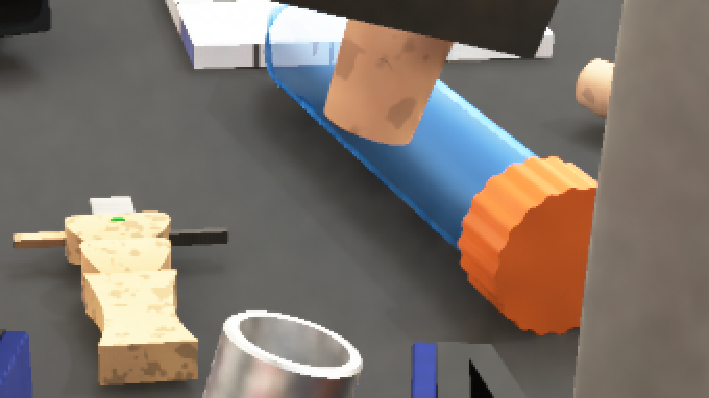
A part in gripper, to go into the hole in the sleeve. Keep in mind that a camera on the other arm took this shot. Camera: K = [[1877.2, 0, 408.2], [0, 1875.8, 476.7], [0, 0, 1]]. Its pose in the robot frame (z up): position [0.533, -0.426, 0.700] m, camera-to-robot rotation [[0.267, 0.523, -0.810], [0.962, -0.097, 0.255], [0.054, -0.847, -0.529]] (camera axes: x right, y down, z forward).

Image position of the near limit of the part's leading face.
(363, 137)
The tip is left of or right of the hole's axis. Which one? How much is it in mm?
right, 0.6 mm
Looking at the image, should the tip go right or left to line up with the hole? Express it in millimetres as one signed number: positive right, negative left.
-0.6
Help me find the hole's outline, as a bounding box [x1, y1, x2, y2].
[238, 315, 350, 367]
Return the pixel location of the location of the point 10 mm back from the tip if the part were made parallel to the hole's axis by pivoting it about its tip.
(397, 28)
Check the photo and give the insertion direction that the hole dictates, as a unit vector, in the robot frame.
[0.06, -0.27, -0.96]
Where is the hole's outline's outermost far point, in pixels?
(300, 322)
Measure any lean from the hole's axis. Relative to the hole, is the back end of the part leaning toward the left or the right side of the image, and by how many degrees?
Toward the right side, 1.8 degrees
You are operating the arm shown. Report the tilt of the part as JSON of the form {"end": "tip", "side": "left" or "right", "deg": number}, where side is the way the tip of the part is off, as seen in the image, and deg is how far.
{"end": "tip", "side": "left", "deg": 1.8}
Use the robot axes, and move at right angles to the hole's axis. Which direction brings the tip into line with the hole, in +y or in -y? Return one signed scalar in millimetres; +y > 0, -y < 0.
-1.7
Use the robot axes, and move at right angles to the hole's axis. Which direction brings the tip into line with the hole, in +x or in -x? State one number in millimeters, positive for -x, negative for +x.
-3.4
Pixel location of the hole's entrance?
(294, 341)
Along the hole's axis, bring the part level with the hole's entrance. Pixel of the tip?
(303, 330)
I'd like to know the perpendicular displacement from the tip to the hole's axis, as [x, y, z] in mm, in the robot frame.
[3.4, -1.7, 0.7]
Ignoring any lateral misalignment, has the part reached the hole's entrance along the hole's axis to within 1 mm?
no
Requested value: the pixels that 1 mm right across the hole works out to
9.7
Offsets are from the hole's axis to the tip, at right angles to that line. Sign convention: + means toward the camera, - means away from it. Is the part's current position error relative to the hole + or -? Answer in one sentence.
The error is -.
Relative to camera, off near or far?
Far
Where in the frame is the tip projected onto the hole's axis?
(359, 132)
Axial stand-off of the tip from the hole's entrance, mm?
22.9 mm
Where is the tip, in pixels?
(367, 125)
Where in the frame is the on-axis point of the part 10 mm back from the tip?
(400, 30)
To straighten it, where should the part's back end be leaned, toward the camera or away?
It should be leaned away from the camera.
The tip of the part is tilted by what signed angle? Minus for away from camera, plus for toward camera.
-2.8°
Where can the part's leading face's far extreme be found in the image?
(371, 113)
